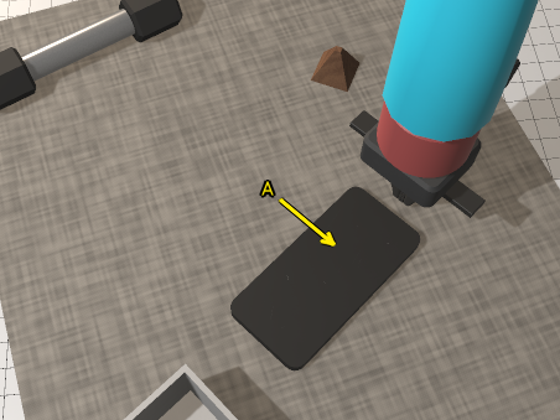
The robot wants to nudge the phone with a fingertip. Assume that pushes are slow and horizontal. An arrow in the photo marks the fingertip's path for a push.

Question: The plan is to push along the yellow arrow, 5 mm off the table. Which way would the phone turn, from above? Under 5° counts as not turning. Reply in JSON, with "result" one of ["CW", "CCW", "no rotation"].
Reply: {"result": "CW"}
